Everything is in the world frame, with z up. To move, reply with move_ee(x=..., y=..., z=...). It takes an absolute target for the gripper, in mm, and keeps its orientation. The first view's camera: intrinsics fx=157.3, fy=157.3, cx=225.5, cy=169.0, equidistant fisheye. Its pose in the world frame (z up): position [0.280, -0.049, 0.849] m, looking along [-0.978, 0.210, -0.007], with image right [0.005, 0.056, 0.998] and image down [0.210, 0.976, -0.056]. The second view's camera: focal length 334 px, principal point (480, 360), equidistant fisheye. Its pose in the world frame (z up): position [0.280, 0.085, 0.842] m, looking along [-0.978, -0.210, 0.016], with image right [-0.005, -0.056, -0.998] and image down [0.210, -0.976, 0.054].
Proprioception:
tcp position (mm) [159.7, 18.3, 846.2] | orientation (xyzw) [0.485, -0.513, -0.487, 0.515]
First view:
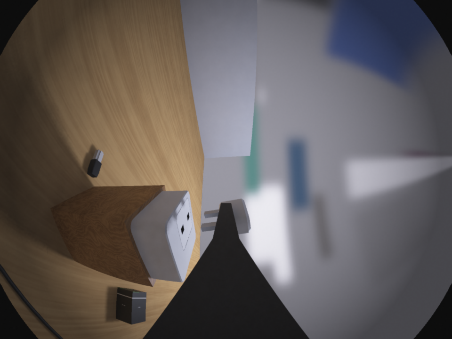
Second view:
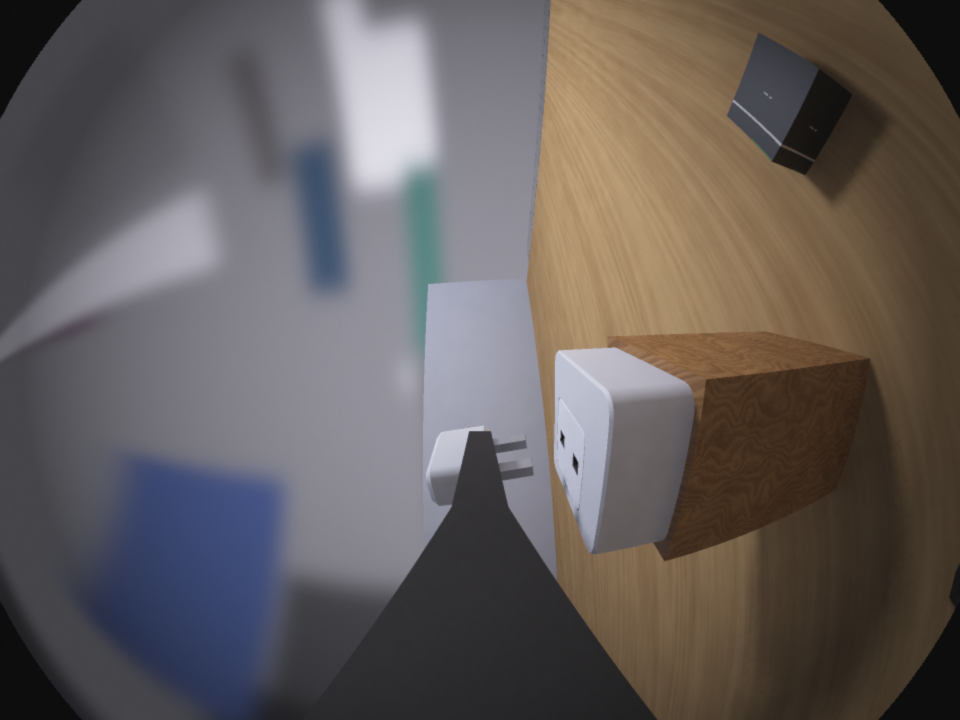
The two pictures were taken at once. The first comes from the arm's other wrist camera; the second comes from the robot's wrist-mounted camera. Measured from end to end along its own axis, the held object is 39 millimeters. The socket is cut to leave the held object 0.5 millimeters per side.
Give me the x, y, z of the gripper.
[159.7, 18.3, 846.2]
